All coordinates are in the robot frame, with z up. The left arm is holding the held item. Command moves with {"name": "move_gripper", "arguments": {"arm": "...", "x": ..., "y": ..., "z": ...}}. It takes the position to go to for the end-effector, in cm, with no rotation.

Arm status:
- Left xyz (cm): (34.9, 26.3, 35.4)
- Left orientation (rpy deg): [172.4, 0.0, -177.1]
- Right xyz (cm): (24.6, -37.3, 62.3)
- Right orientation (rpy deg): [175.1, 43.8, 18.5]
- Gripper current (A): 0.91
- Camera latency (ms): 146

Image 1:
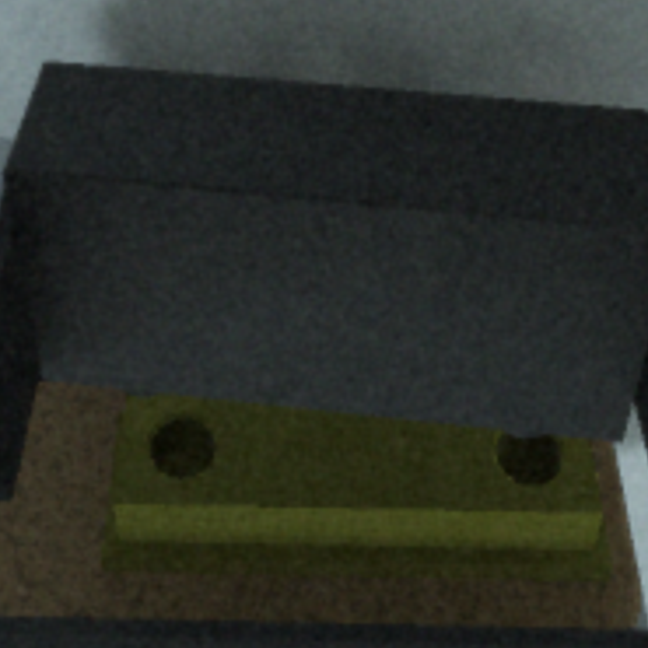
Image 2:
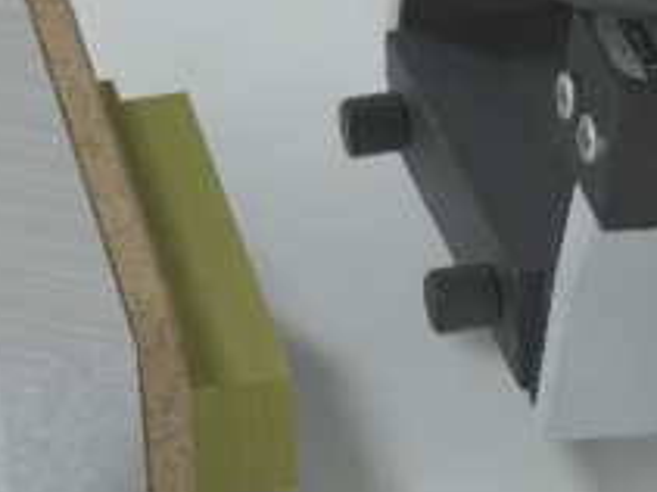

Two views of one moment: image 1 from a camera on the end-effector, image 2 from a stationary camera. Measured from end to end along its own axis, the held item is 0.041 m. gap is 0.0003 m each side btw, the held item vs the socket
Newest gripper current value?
0.91 A
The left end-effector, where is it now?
(34.9, 26.3, 35.4)
